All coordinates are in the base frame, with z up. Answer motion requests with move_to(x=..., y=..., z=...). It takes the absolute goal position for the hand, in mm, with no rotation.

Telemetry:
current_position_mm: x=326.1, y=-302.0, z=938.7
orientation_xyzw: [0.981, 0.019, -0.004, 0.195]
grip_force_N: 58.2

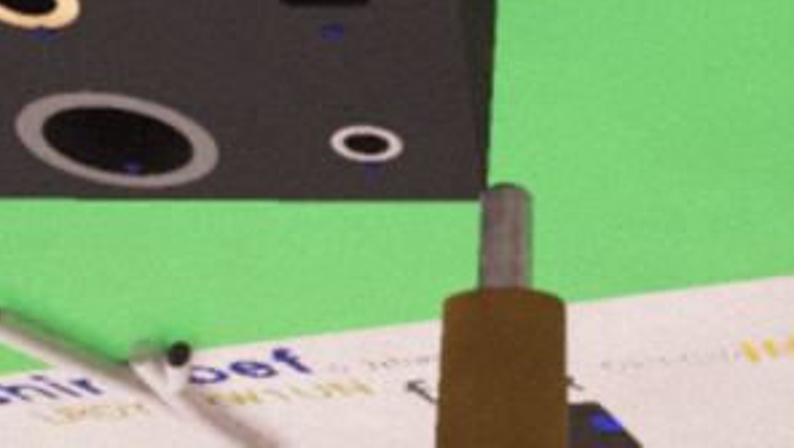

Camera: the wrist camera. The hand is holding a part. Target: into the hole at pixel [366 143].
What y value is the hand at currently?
-302.0
